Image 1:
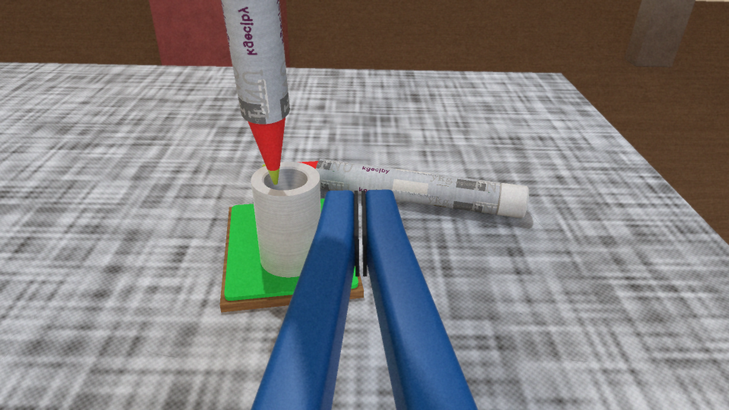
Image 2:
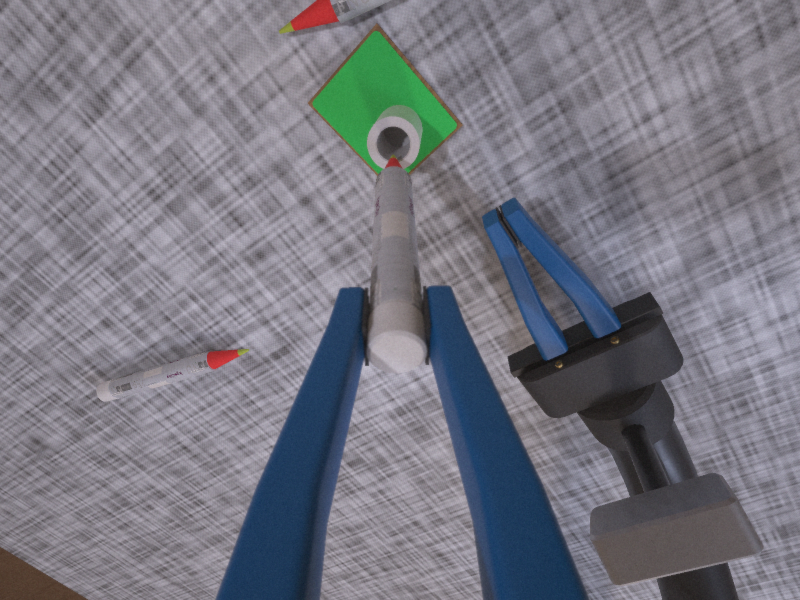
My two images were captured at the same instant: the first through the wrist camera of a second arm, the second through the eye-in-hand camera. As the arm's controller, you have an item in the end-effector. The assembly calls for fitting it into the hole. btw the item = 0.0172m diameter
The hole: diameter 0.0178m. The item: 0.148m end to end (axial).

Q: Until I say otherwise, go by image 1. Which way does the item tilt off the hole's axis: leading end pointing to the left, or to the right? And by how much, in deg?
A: 2° right

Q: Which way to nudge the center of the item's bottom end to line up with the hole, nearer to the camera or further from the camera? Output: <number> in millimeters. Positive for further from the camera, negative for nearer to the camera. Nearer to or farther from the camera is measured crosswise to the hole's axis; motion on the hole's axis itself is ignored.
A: 4.2

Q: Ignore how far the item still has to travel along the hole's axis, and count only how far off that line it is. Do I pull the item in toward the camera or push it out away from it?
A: Push it out away from the camera, 4.2 mm.

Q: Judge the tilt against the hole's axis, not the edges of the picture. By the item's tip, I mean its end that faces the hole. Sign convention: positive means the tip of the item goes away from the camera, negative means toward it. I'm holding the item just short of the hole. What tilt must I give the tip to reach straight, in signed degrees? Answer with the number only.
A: -10

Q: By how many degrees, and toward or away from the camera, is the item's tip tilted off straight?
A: 10 degrees, away from the camera.
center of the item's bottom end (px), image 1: (275, 183)
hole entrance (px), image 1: (285, 178)
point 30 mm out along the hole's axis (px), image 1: (280, 108)
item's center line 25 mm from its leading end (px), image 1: (268, 131)
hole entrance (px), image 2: (393, 144)
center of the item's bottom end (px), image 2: (393, 156)
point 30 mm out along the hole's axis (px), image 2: (387, 158)
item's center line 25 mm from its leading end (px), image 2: (393, 175)
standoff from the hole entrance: 0.3 mm
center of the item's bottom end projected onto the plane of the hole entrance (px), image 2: (393, 155)
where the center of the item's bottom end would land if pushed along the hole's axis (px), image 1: (275, 184)

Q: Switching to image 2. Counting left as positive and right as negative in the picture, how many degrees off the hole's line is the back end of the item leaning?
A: -5°

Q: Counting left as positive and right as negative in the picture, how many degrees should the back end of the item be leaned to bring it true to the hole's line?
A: 5°
